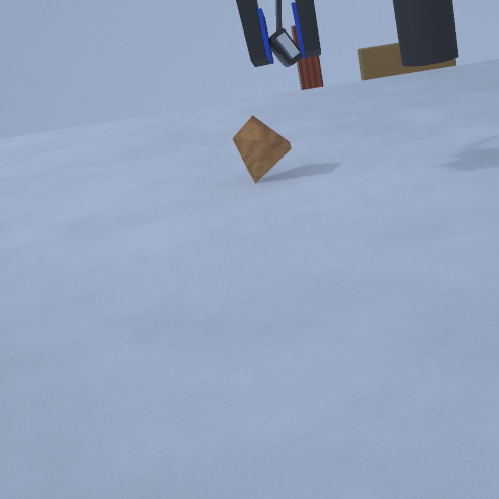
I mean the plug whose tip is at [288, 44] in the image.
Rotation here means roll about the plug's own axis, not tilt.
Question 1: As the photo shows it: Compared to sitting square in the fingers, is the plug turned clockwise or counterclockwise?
Counterclockwise
